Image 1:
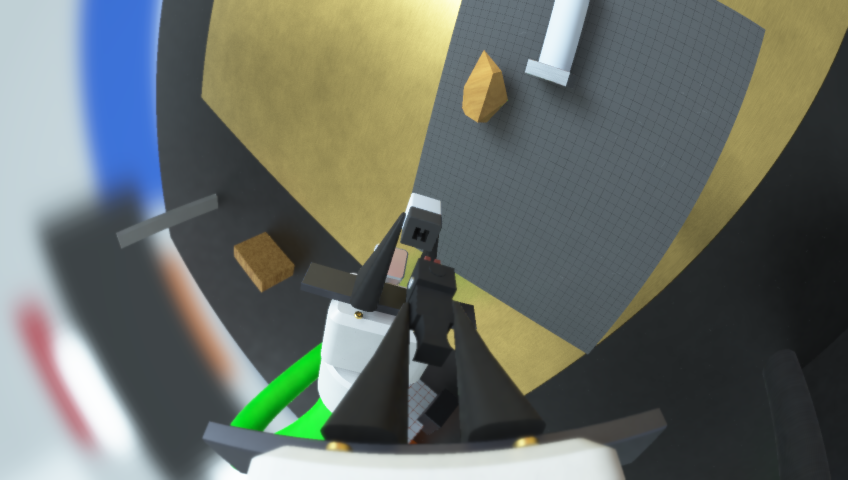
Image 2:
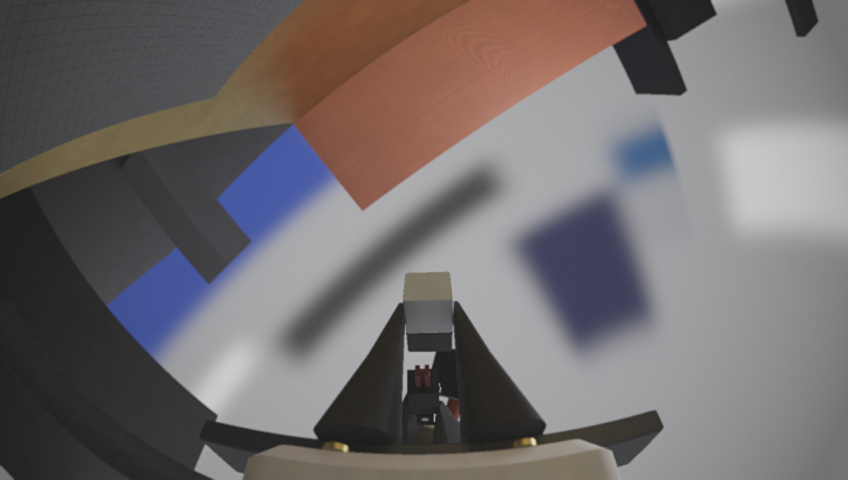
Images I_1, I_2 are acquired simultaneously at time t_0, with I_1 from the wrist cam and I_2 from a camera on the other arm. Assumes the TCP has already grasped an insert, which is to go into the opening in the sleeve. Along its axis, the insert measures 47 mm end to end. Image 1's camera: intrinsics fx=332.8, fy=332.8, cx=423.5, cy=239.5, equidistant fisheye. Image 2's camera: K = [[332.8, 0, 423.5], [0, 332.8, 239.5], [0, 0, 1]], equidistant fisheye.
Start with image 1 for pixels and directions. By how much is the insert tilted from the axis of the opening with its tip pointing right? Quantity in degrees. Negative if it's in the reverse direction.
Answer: -1
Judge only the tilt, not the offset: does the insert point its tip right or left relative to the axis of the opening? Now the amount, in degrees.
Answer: Left, 1°
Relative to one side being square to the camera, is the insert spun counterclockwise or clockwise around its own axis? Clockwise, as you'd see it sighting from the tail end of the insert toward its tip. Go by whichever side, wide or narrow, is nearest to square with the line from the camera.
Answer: Clockwise
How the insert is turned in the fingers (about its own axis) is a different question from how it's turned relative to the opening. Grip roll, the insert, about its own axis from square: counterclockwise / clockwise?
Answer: Clockwise
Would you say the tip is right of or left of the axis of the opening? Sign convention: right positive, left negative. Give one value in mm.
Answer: 4.5
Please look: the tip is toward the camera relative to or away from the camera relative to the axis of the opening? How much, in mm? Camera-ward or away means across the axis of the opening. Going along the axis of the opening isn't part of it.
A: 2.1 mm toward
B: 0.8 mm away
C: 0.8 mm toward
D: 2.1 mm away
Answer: A
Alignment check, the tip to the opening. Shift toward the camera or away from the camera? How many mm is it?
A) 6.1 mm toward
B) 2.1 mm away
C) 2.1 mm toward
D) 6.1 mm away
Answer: B
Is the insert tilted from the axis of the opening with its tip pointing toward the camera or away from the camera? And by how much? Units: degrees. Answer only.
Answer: Away, 4°
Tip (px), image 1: [430, 263]
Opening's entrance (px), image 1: [420, 234]
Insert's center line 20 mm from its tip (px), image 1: [430, 296]
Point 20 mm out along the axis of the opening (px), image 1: [418, 261]
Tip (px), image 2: [422, 370]
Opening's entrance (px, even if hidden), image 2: [429, 336]
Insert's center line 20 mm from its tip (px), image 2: [423, 393]
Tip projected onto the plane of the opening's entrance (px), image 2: [419, 331]
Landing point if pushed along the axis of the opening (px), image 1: [430, 231]
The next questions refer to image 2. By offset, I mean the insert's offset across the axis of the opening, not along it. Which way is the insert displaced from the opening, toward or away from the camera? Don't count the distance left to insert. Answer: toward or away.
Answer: away
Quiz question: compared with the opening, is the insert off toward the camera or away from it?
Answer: Away from it
